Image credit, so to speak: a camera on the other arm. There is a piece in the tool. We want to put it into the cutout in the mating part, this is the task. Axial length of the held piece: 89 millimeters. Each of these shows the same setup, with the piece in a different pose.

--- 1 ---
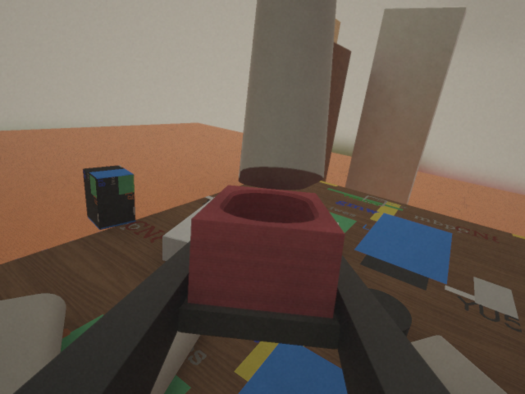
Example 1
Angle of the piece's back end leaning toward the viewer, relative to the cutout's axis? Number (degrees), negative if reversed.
-17
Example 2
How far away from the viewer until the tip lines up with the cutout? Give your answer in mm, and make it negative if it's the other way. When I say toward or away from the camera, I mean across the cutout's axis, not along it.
2
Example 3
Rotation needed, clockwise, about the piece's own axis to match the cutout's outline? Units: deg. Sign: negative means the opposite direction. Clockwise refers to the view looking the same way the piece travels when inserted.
8
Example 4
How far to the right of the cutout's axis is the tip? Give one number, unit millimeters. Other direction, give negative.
1
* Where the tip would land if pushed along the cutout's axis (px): [274, 204]

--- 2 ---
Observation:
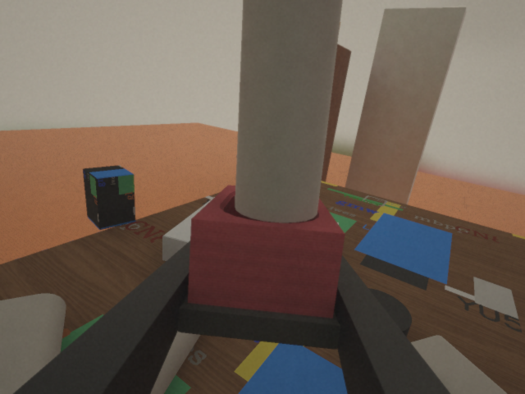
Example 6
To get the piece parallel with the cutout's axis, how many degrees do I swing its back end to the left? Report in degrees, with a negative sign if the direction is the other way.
-1
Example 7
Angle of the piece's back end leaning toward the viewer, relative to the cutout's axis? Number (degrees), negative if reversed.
5
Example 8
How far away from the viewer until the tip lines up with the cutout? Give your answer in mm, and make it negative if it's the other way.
3
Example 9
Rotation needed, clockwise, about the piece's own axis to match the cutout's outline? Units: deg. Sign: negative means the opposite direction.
4
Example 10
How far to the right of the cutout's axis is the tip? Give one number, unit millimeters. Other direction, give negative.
1
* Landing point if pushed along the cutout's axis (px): [273, 205]

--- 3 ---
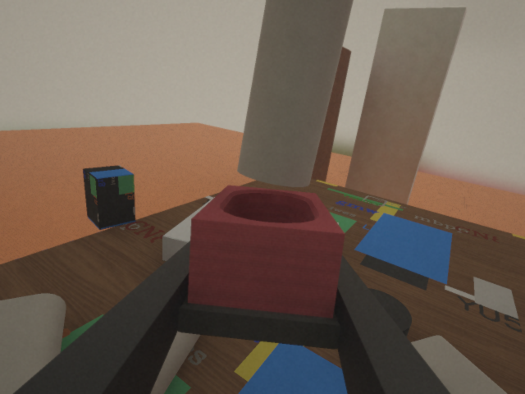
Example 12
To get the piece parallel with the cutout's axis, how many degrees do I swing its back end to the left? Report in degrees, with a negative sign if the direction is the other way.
6
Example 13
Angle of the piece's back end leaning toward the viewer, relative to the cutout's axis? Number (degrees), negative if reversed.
4
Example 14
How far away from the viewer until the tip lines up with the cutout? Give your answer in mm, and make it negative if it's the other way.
-7
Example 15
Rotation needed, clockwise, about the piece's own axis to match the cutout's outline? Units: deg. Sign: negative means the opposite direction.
-5
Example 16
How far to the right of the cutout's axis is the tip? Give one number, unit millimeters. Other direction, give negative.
1
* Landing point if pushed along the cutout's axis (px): [273, 198]
